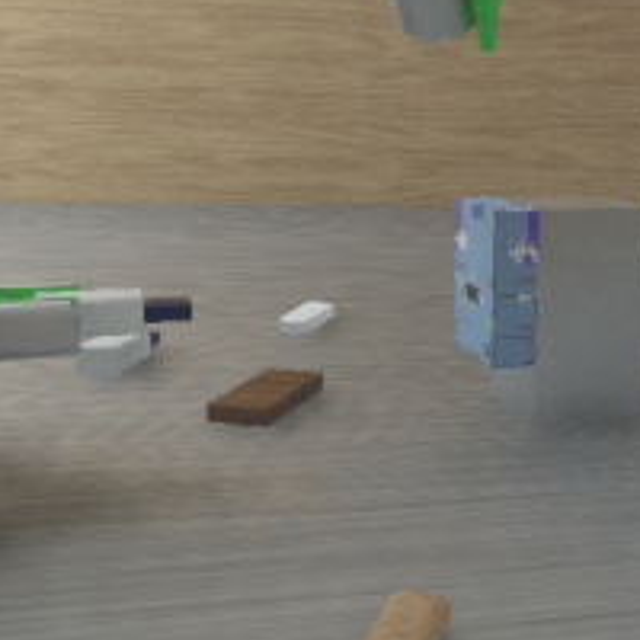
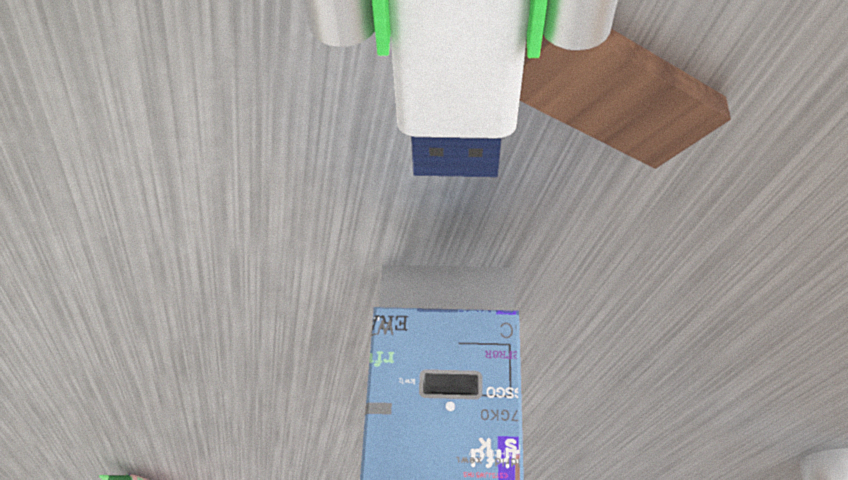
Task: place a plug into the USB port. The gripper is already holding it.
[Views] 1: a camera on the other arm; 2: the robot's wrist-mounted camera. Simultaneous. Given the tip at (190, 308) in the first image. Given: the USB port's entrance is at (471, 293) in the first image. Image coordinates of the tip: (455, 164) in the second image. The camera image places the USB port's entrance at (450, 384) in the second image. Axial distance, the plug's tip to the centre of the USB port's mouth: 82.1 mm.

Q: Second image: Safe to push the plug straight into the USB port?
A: Yes. It's lined up and straight, so slide it straight in.
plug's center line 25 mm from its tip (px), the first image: (89, 313)
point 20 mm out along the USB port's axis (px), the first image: (409, 296)
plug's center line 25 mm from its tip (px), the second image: (458, 32)
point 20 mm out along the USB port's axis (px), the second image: (451, 348)
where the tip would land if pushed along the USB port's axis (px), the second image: (450, 383)
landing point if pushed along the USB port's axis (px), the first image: (471, 293)
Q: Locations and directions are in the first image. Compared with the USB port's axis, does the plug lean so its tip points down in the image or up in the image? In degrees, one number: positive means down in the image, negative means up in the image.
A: 0
